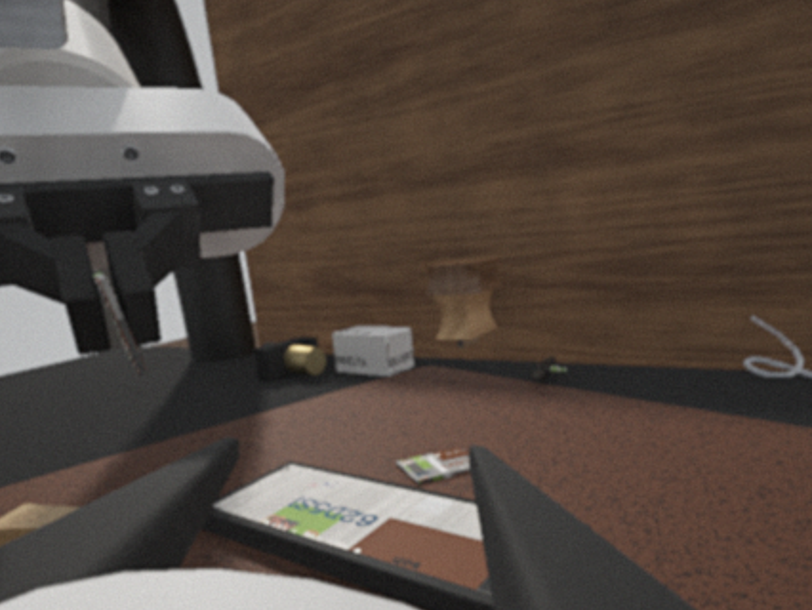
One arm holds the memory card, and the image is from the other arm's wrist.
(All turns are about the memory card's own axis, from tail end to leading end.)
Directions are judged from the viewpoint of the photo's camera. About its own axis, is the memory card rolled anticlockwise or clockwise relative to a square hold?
anticlockwise
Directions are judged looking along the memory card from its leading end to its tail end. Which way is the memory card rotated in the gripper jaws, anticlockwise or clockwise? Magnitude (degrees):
10.7° anticlockwise
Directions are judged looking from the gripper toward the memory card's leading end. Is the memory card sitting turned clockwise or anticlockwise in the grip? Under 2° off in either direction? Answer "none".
clockwise
